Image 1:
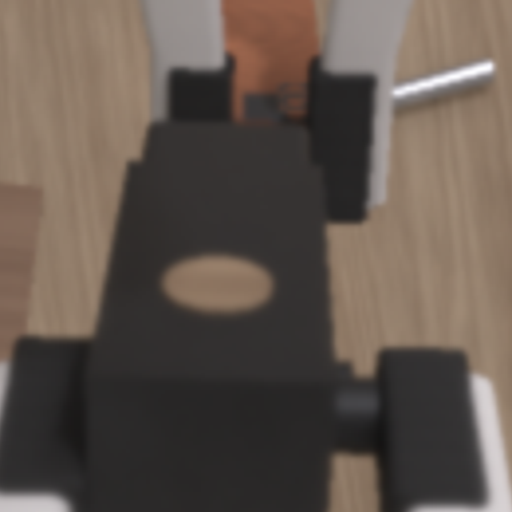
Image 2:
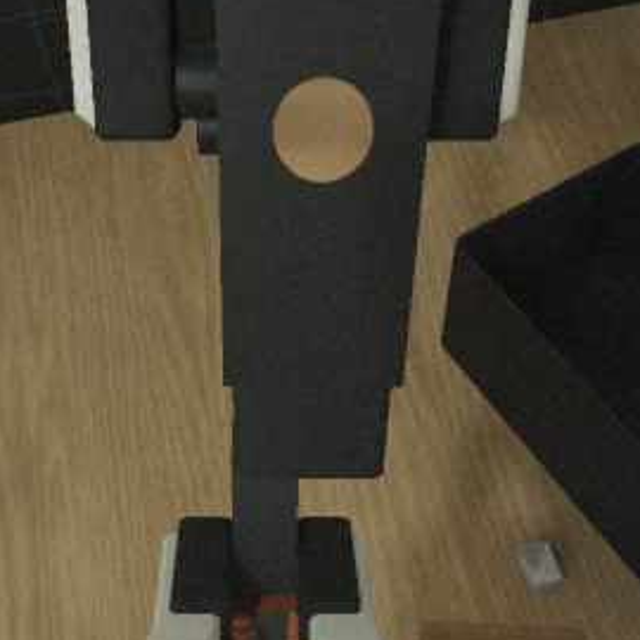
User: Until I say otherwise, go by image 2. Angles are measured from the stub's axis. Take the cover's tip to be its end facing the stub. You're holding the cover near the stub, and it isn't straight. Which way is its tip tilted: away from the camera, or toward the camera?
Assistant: toward

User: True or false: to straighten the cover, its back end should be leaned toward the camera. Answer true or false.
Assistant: true

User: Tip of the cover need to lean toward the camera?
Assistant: No

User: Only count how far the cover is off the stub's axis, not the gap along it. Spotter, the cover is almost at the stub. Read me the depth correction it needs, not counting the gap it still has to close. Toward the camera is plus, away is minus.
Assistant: -7.5 mm

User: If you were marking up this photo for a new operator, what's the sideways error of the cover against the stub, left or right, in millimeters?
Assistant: Right, 4.6 mm

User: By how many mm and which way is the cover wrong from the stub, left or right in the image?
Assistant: 4.6 mm right

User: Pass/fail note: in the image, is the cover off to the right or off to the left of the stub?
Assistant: Off to the right
